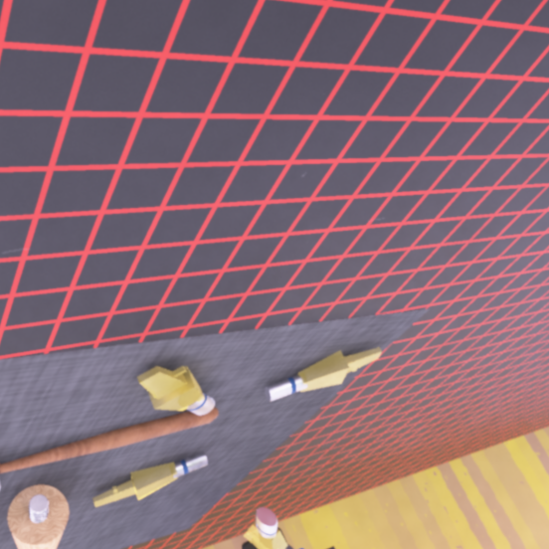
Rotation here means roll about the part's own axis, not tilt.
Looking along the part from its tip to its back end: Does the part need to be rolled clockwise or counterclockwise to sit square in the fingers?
clockwise
